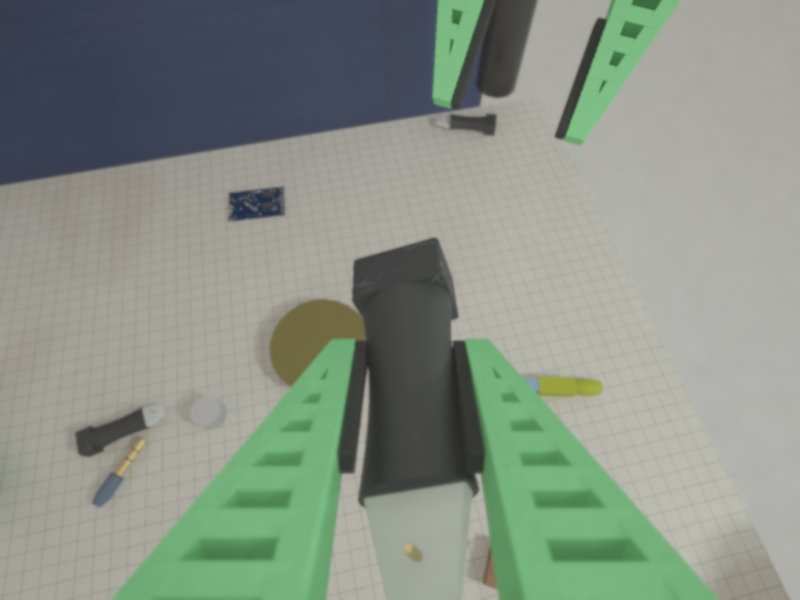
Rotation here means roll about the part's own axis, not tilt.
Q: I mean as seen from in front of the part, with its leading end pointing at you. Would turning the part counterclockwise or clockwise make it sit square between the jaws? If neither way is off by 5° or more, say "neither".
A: counterclockwise

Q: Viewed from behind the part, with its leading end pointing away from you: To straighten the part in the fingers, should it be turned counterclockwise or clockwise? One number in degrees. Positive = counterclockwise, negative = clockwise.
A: -18

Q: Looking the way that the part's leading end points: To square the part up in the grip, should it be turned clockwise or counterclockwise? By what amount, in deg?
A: clockwise, 18°

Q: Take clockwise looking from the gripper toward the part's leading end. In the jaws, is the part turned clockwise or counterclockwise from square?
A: counterclockwise
